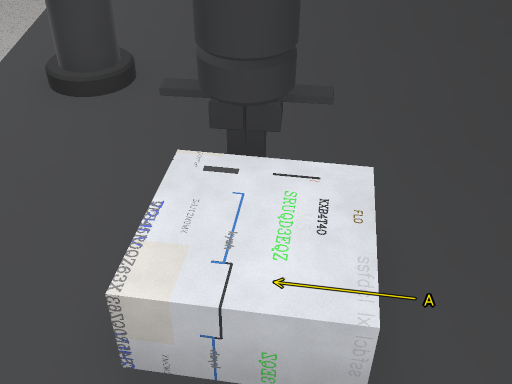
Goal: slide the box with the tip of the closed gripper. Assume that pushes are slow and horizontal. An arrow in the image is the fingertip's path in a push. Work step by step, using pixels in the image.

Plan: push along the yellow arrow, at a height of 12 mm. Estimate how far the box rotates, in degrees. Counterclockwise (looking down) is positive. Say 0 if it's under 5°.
Center of mass: (258, 258)
Path: (415, 298) to (274, 282)
Looking along the push, its line passes 1 mm left of the center of mass.
That leaves almost no lever to turn it.
Answer: 0
